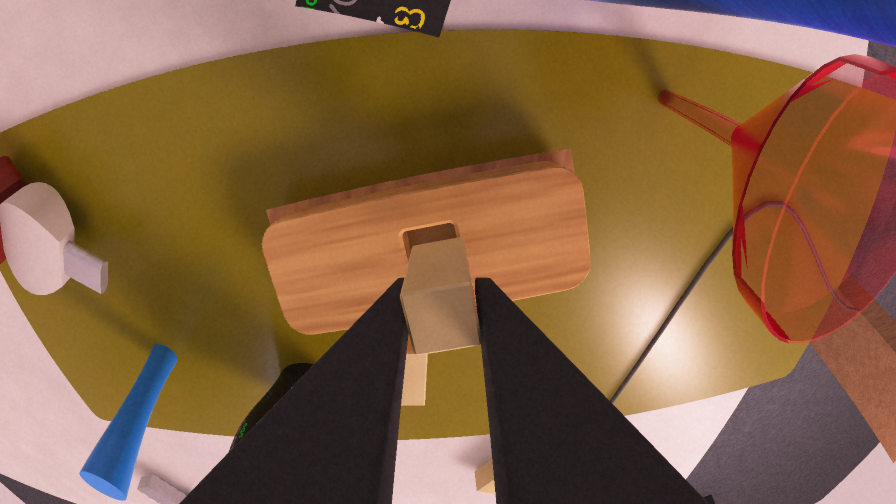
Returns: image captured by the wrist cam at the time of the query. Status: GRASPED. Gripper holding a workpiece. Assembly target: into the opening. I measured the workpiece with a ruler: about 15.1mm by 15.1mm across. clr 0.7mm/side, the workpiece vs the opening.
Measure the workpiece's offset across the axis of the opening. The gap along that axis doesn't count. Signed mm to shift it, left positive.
3.2 mm
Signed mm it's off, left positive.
-3.2 mm
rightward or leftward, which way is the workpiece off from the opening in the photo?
rightward
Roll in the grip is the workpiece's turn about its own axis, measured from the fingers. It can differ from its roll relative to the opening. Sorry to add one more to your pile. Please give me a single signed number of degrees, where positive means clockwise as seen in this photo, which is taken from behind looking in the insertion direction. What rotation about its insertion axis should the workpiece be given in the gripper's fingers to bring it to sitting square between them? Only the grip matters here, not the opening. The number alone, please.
11
